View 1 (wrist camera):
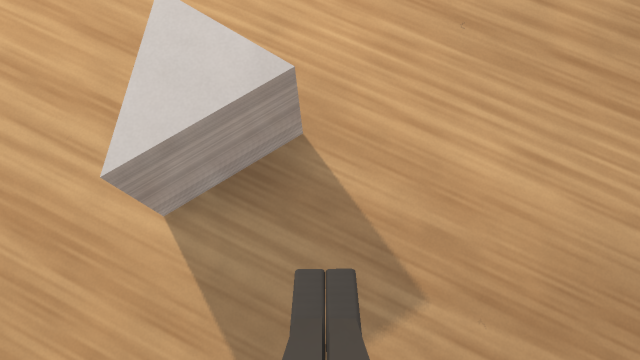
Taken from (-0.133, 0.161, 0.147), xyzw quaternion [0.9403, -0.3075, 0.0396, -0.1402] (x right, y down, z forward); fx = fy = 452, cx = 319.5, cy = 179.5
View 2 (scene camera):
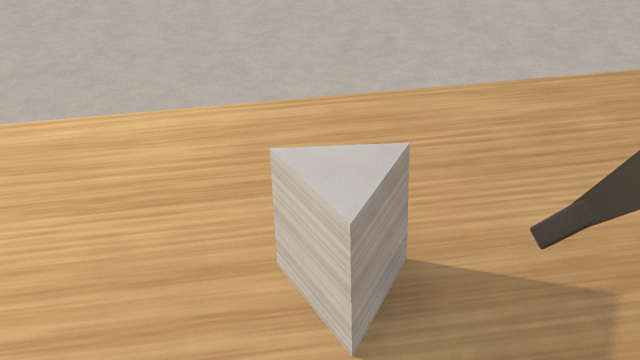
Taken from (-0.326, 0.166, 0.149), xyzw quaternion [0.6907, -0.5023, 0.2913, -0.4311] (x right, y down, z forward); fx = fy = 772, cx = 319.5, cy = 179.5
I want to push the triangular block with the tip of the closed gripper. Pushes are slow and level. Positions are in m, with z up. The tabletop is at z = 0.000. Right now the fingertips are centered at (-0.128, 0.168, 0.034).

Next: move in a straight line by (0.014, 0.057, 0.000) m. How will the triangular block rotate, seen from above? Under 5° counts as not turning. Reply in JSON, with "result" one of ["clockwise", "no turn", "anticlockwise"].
{"result": "anticlockwise"}

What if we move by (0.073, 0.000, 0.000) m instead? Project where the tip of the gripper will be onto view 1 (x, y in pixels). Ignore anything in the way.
(541, 117)

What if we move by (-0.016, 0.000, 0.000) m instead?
(272, 318)

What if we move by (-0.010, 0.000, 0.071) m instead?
(239, 282)

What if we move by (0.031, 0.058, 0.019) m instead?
(285, 5)
